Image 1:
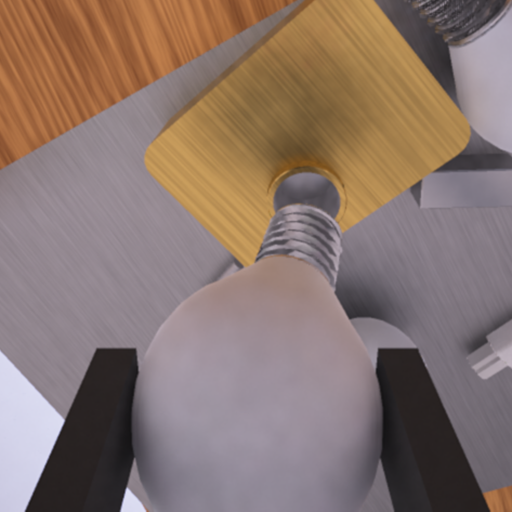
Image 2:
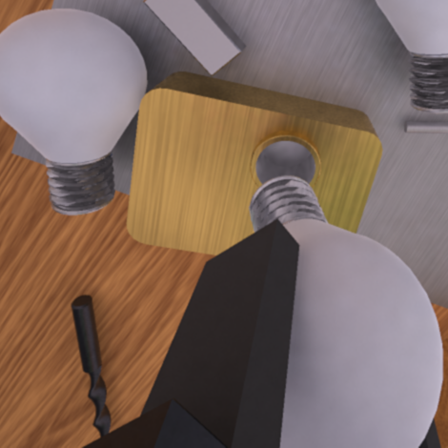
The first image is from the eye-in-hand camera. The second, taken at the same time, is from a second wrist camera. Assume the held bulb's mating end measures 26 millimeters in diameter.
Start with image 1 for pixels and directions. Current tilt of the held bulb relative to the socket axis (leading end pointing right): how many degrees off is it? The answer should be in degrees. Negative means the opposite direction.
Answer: 14
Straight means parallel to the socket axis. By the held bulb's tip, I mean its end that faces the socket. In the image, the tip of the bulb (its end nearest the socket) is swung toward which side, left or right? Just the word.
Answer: right
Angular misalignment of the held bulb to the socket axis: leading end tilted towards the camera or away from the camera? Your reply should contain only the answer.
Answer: Towards
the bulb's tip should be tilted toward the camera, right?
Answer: no
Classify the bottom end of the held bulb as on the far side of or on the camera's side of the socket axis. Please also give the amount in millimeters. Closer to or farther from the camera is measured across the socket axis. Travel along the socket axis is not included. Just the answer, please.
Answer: 2.1 mm to the camera's side
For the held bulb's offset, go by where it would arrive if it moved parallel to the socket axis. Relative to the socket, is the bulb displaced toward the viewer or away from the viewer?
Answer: Toward the viewer
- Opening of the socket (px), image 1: (306, 202)
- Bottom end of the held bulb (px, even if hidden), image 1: (306, 231)
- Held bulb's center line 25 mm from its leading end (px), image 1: (290, 288)
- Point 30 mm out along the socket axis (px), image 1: (310, 248)
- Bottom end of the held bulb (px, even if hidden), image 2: (281, 201)
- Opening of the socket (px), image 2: (285, 168)
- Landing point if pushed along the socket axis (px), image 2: (283, 172)
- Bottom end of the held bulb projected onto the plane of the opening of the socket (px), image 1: (303, 198)
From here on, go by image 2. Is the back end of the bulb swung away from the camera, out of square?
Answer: Yes
